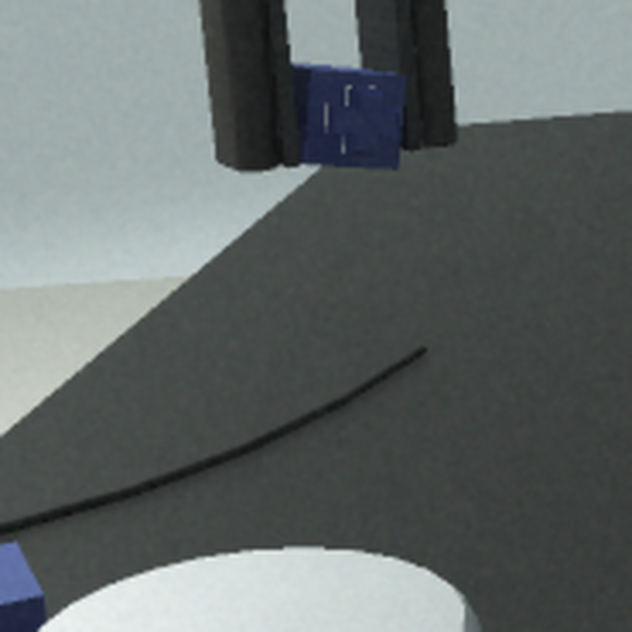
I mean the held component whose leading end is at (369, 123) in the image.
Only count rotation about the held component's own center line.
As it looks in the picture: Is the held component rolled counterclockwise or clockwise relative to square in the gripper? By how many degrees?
clockwise, 11°
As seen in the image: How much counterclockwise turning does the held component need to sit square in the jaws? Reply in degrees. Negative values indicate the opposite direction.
+11
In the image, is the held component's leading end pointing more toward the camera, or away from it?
toward
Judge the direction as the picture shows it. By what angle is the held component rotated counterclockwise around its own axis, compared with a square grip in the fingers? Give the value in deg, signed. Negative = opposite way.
-11
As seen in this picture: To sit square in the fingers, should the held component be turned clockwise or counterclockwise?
counterclockwise
